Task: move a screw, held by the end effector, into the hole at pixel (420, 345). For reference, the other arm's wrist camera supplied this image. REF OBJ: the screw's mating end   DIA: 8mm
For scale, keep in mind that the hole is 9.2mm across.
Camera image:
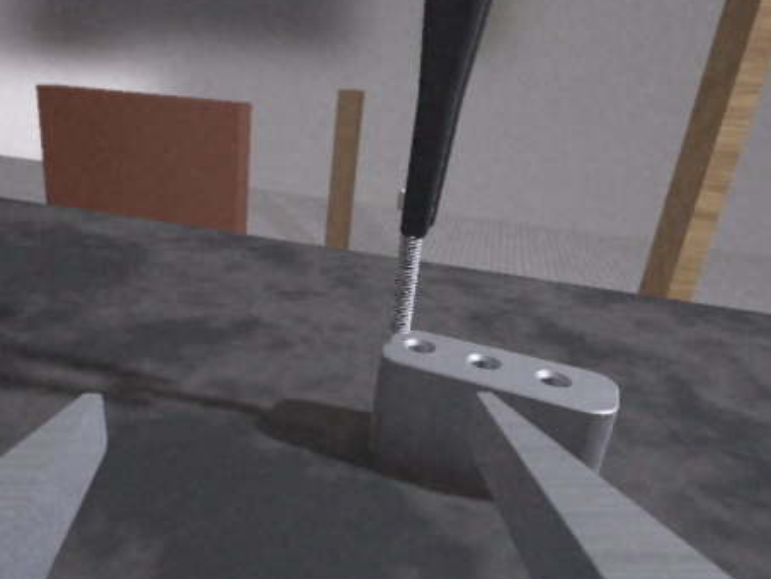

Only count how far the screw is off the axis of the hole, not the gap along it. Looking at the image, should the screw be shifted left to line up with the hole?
No
